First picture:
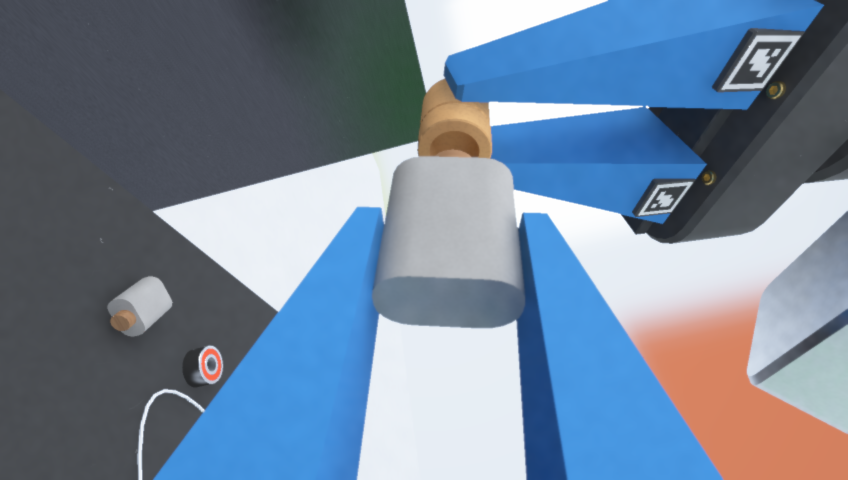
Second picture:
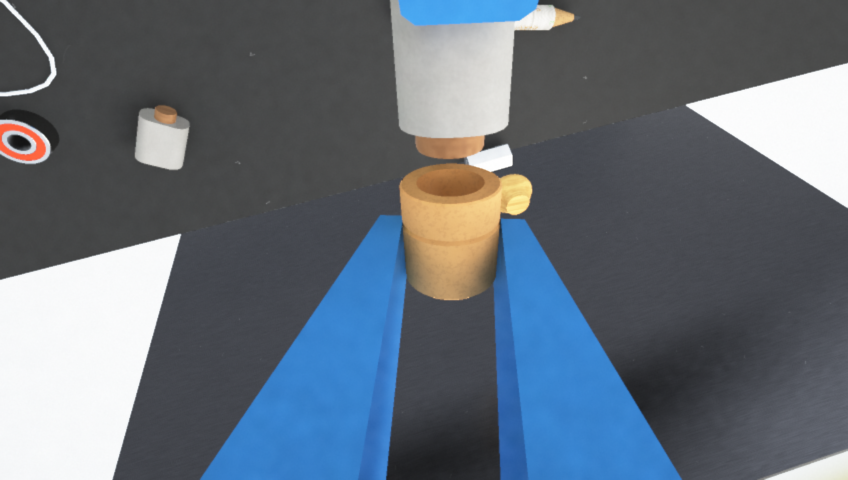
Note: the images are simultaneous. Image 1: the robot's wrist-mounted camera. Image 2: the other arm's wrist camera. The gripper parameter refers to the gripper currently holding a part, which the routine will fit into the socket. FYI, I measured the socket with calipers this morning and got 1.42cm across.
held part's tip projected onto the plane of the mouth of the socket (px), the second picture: (450,181)
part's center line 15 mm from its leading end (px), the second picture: (449,67)
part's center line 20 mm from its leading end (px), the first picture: (450,222)
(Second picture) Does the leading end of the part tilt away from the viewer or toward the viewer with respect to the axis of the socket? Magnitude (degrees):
0°
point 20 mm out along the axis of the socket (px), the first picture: (452,200)
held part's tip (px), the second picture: (449,147)
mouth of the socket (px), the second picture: (450,181)
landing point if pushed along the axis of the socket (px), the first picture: (453,152)
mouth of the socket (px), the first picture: (454,152)
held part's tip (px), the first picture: (452,168)
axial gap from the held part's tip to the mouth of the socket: 7.3 mm
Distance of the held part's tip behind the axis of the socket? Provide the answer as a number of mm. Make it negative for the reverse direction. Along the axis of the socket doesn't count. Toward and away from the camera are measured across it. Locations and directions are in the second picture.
0.3
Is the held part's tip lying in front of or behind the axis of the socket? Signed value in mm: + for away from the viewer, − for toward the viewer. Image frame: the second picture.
0.3
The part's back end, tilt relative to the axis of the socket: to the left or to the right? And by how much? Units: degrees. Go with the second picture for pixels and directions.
0°
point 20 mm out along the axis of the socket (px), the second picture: (449,81)
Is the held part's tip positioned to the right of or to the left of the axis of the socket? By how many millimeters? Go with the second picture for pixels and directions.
0.1 mm left
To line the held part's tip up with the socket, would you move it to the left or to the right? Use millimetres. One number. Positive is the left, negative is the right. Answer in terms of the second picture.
-0.1
